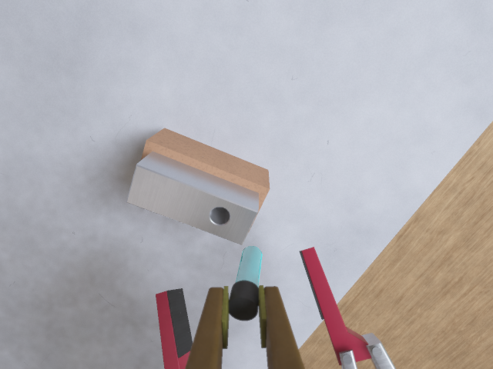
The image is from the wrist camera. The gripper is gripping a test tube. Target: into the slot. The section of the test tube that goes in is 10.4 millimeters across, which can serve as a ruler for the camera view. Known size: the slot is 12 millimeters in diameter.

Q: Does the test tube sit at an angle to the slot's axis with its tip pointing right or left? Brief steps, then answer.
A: Tip at (252, 253)
30 mm back along its center line: (244, 296)
If it were straight, that would be at (250, 296)
The difference has a component of 5.4 px left
At about 2.36 px/mm, that's 5.4 / 2.36 = 2.3 mm
Its back end leans asin(2.3 / 30) = 4° that way, so its tip points right
=> Right
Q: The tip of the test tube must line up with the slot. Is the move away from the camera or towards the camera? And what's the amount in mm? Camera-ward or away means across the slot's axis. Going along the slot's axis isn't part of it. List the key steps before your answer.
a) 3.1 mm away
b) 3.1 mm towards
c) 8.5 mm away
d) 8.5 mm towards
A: Tip at (252, 253), slot at (219, 216)
Gap along the axis ≈ 27.7 mm
Pushed straight in, it lands at (253, 225)
Its miss has a component of 4.4 px away from the camera
Scale that way ≈ 1.44 px/mm
Offset = 4.4 / 1.44 = 3.1 mm
=> b
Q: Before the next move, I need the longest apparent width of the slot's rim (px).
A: 20
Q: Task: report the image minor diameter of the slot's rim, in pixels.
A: 17
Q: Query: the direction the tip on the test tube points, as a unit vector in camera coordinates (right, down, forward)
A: [0.12, -0.39, 0.91]
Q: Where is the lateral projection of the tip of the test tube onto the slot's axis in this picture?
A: (212, 242)
